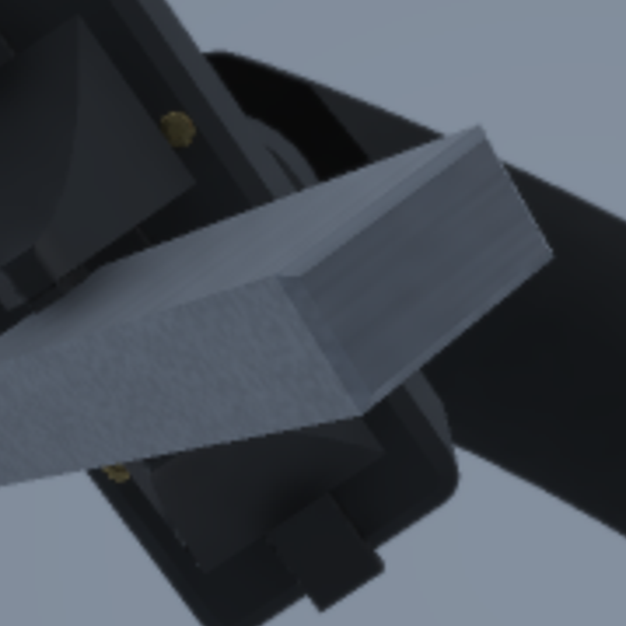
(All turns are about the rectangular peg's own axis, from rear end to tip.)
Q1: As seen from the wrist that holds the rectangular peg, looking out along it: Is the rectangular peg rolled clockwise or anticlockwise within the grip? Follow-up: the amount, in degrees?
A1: 0°
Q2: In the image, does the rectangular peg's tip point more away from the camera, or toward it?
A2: Toward
